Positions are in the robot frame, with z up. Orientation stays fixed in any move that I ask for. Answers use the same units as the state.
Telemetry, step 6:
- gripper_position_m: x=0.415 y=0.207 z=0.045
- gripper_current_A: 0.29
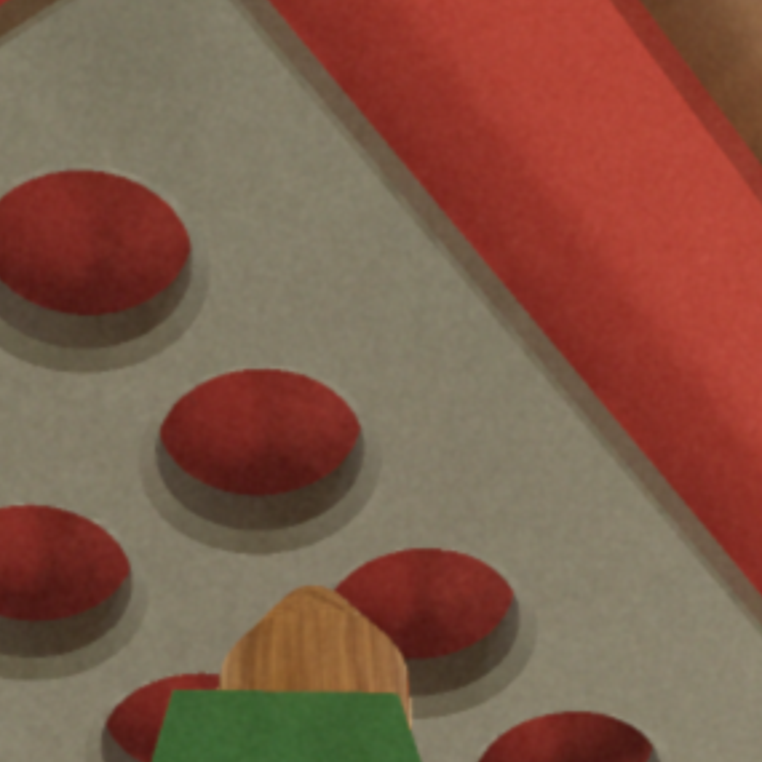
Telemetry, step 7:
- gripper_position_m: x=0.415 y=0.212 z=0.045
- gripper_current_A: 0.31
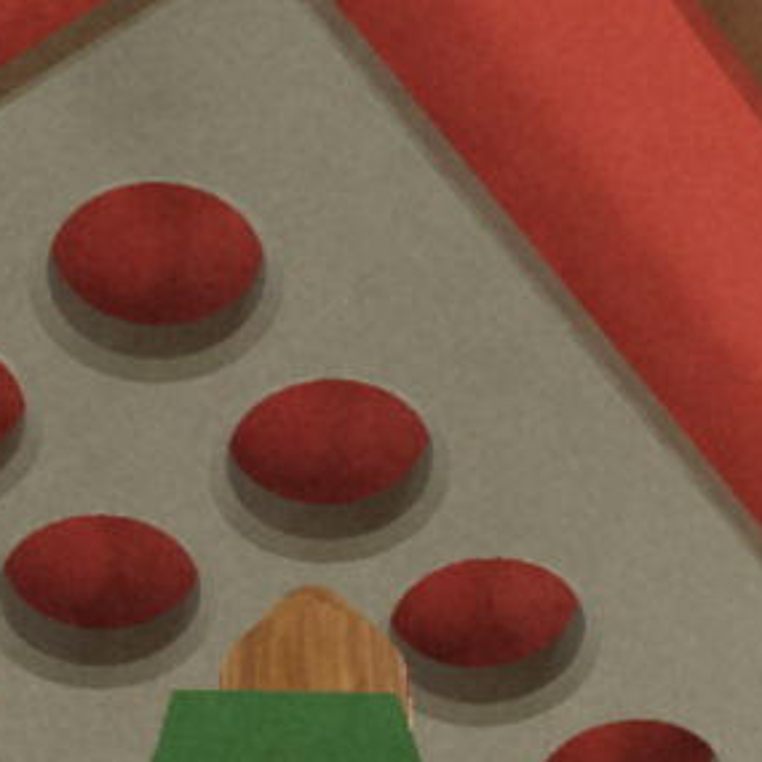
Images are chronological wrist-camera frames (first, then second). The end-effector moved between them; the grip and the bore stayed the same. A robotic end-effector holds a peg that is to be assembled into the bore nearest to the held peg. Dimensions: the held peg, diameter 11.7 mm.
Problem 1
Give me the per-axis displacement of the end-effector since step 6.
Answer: x=0.000 y=0.005 z=0.000
